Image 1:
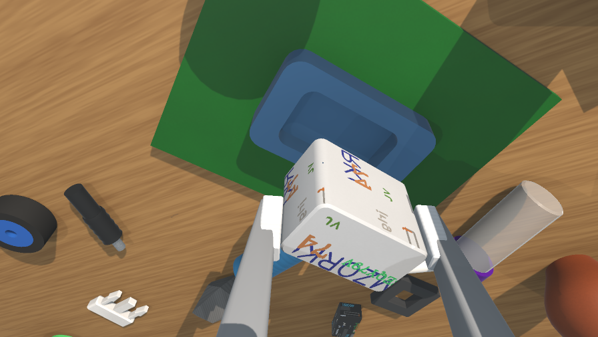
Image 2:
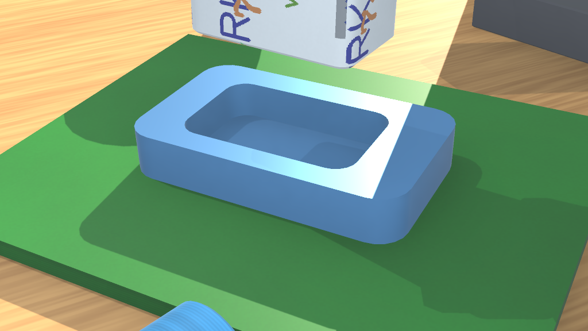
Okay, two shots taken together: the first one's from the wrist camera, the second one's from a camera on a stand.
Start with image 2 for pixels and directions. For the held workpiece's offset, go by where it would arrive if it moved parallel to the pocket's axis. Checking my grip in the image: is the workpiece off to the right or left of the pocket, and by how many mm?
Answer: Right, 2.1 mm

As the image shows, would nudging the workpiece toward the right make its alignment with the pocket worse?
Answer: Yes

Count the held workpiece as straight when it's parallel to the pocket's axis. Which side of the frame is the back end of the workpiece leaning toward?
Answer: Right

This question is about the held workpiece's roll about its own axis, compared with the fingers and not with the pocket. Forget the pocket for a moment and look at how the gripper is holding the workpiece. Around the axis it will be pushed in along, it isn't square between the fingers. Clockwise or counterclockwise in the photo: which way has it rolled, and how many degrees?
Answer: clockwise, 29 degrees

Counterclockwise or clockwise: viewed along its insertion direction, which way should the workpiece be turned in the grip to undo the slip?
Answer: It should be turned counterclockwise in the grip.

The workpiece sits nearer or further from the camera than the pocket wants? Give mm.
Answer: Nearer, 3.0 mm.

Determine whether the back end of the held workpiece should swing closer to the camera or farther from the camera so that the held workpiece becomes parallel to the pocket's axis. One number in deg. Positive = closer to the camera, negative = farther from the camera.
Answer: 1

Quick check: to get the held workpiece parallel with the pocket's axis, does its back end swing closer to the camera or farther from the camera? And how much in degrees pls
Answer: closer, 1°

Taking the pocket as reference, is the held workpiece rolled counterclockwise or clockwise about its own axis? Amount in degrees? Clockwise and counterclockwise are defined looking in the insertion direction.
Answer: clockwise, 3°

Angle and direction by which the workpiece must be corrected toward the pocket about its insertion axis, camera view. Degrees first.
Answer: 3° counterclockwise
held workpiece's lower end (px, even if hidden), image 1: (345, 182)
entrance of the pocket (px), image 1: (337, 139)
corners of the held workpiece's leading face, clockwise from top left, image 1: (319, 136), (405, 185), (366, 220), (284, 179)
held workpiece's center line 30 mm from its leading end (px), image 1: (352, 238)
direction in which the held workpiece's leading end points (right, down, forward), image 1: [0.01, -0.62, 0.78]
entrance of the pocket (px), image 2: (286, 122)
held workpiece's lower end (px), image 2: (292, 33)
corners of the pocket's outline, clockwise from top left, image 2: (175, 128), (236, 80), (395, 116), (347, 173)
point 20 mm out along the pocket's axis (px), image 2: (284, 54)
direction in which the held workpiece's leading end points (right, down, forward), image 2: [-0.01, 0.86, 0.52]
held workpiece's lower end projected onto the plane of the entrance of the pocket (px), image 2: (294, 127)
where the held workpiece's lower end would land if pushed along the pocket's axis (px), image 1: (341, 144)

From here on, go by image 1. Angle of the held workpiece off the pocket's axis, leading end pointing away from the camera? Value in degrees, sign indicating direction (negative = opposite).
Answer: 1

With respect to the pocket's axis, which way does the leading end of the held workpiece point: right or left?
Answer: left
